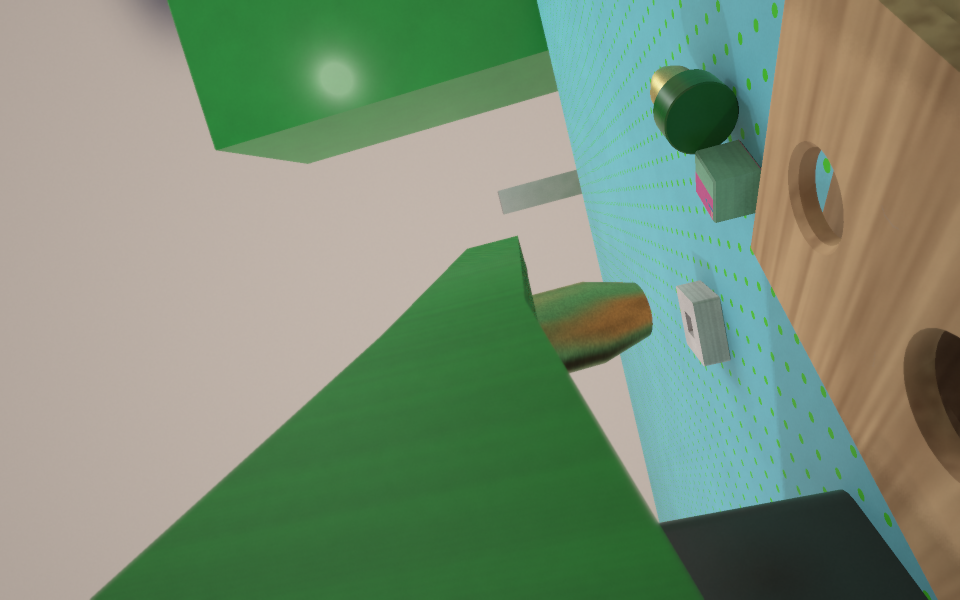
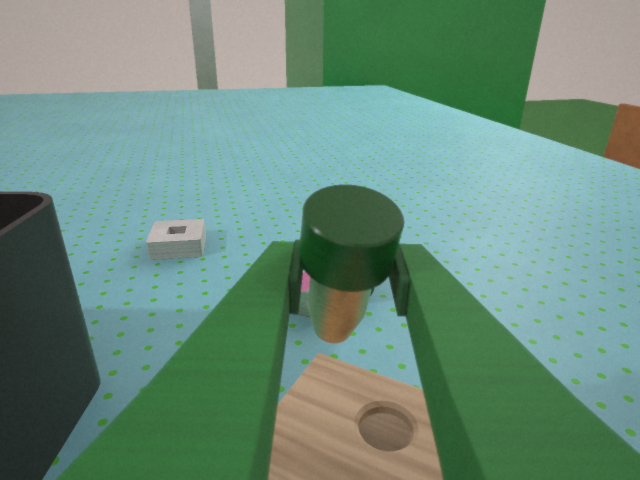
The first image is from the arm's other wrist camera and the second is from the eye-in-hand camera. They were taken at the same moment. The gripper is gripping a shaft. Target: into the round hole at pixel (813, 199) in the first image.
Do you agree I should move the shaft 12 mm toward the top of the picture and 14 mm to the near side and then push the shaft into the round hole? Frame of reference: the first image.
Not yet. Tilt the shaft's back end 15 degrees to the far side, pivoting on its tip. Then make that move, and guide it straight in.
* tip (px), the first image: (639, 309)
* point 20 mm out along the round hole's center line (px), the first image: (692, 229)
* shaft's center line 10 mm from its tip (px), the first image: (591, 322)
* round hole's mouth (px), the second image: (386, 424)
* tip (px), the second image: (332, 327)
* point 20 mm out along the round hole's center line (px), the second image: (391, 374)
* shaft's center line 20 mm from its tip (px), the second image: (341, 279)
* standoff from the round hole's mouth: 30 mm
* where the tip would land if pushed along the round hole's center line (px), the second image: (330, 404)
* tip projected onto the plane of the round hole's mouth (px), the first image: (798, 272)
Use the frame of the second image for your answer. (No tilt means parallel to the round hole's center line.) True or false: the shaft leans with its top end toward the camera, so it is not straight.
True
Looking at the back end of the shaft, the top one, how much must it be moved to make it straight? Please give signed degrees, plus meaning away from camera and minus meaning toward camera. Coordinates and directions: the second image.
+14°
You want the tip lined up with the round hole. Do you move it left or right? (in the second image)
right
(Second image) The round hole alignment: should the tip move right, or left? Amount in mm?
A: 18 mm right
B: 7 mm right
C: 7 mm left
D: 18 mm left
A
